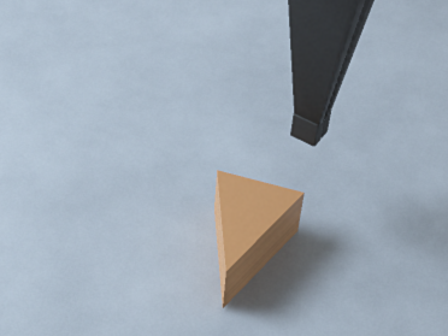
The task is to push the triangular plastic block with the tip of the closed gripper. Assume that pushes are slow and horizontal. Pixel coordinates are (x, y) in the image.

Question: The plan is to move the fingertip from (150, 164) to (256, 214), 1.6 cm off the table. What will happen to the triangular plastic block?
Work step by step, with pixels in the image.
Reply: In the image, it goes mostly right.
The center of mass is at (247, 229).
The push's line passes above the center of mass.
Pushing right, above the center of mass, turns it clockwise.
Answer: It slides, and turns clockwise by about 40° (seen from above).
